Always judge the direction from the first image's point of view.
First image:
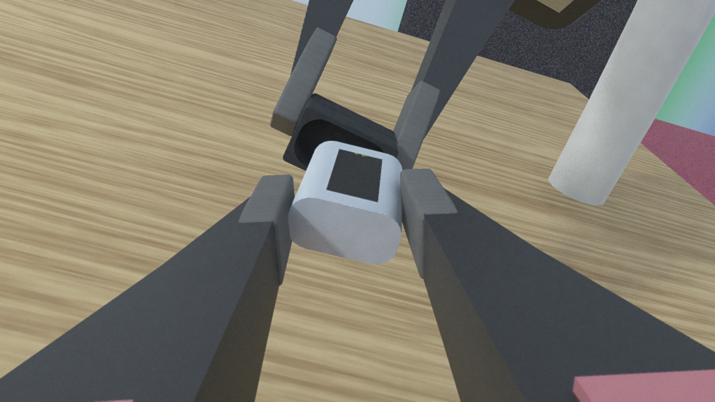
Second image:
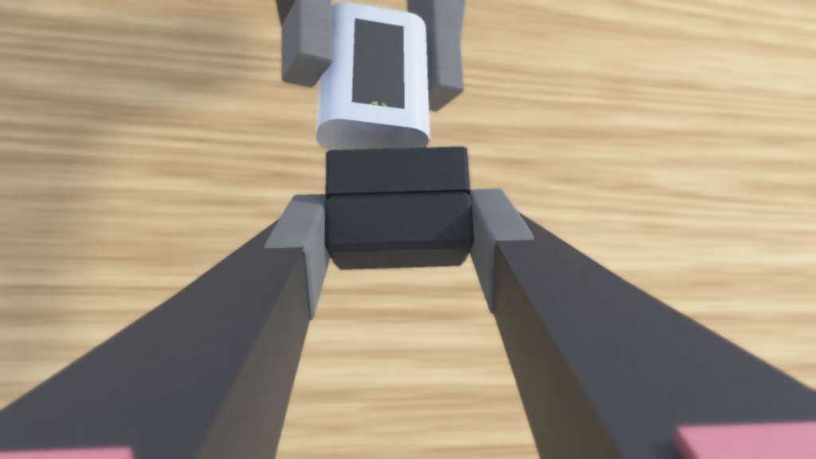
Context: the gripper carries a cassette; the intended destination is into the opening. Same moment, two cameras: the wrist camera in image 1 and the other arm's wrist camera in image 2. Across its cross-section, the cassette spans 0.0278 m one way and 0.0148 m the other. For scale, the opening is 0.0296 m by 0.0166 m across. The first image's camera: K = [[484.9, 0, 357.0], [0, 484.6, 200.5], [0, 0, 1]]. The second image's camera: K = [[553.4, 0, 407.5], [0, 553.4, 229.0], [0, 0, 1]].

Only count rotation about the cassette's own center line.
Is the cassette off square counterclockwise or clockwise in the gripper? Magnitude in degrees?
Clockwise, 14°
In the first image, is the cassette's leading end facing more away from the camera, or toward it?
Away
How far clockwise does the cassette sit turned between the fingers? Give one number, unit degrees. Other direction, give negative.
+14
